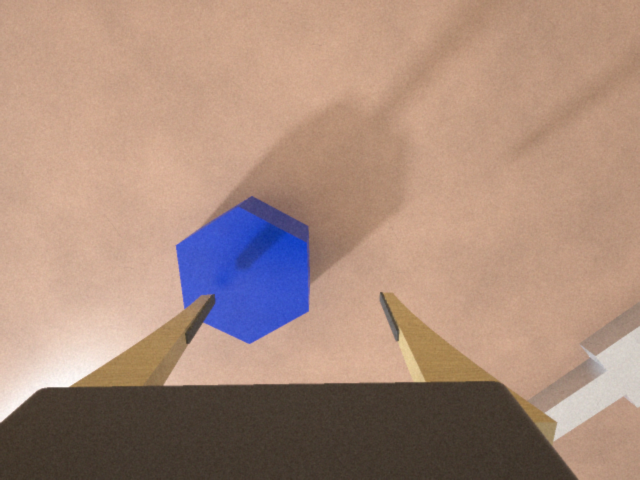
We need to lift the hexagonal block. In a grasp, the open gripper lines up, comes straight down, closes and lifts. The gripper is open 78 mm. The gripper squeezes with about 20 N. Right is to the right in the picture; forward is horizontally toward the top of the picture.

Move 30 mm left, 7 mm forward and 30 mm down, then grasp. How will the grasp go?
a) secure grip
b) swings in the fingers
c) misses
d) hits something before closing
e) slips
a
